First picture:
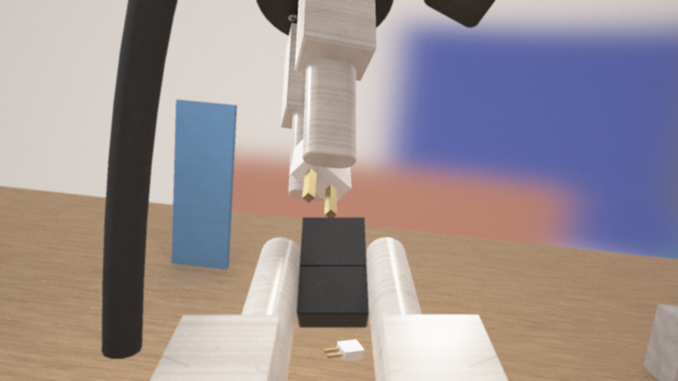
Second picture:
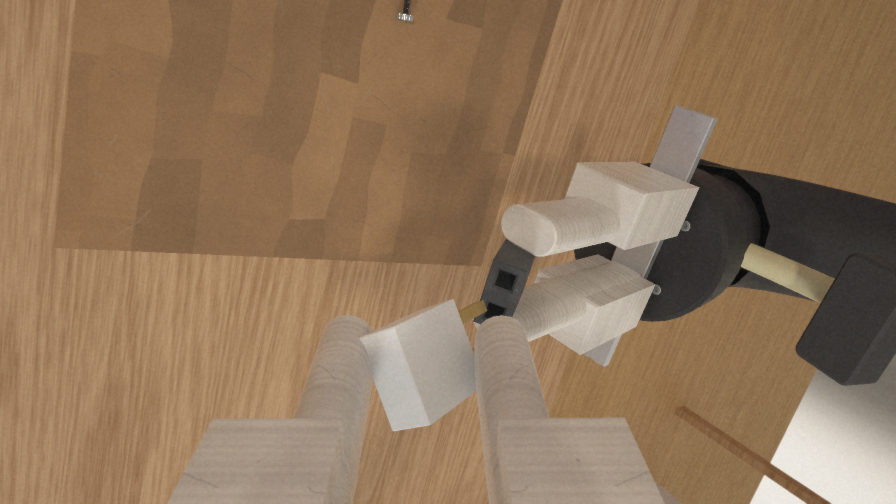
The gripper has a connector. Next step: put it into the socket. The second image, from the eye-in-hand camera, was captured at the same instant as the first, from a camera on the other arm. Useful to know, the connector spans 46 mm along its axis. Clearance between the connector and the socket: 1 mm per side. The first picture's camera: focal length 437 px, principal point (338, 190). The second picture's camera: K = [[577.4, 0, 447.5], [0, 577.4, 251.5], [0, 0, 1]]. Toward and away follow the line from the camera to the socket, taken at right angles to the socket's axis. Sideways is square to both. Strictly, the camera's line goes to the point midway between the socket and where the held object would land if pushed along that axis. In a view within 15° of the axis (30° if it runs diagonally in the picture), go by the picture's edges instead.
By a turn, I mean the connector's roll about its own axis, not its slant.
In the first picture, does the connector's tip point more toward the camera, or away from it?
Toward

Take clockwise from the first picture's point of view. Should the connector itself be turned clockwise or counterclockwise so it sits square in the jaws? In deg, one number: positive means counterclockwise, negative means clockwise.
26.0

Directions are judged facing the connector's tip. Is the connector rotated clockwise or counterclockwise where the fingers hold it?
Clockwise

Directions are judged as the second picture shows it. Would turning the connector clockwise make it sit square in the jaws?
Yes
